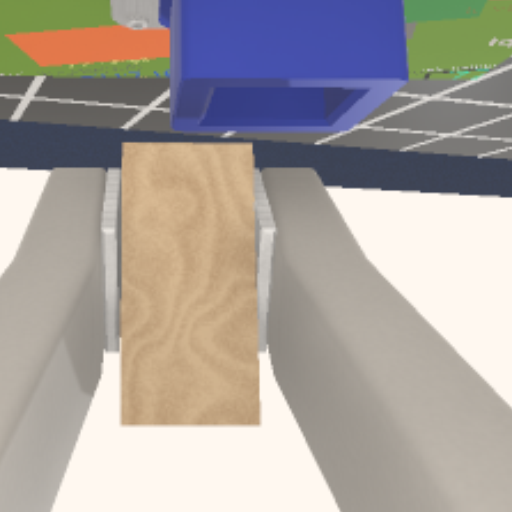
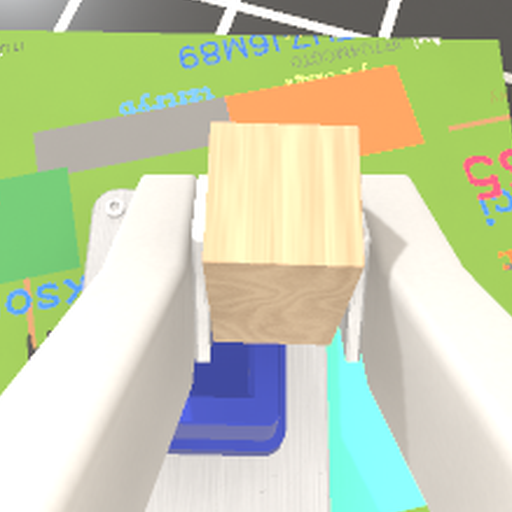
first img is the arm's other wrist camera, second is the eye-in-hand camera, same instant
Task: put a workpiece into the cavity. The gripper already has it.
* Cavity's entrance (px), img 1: [276, 108]
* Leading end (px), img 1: [182, 155]
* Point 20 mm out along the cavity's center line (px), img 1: [280, 235]
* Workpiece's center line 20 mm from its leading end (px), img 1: [184, 279]
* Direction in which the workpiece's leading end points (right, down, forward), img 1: [0.00, -0.98, 0.20]
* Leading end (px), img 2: [272, 287]
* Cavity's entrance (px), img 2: [190, 330]
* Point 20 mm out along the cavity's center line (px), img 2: [182, 297]
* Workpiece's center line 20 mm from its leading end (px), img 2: [277, 247]
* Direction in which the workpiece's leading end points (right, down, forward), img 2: [0.00, 0.45, 0.89]
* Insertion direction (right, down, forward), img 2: [0.00, 0.45, 0.89]
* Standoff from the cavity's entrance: 6.4 mm
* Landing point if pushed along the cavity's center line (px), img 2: [271, 298]
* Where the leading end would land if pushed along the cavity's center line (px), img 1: [182, 118]

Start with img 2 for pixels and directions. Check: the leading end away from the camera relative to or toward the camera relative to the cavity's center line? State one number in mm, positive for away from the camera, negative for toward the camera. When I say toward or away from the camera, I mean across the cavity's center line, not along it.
5.1

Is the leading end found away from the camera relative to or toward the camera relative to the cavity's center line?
Away

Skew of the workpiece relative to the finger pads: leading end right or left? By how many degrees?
0°

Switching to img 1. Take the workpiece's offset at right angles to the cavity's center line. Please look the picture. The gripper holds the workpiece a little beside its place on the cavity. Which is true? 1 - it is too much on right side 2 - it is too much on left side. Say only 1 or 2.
2

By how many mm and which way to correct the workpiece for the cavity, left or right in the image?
15.1 mm right

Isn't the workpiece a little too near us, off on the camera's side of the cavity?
No

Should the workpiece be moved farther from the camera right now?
No
